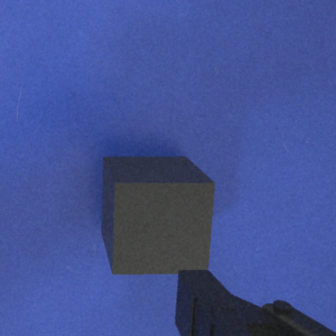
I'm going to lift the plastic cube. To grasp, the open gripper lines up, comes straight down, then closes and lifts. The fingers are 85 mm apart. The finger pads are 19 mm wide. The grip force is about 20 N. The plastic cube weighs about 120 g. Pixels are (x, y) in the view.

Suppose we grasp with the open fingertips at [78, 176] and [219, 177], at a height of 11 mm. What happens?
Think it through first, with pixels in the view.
Way in: clear.
The fingers overlap it by 41 mm from their tips.
Width at the pads: 51 mm
Once gripped, the pads press on it about 10° from head-on.
Weight: about 120 g
Center of mass: [151, 211], 16 mm horizontally from the middle of where it's gripped
The pads can hold that.
Answer: It's held firmly, and lifts cleanly.
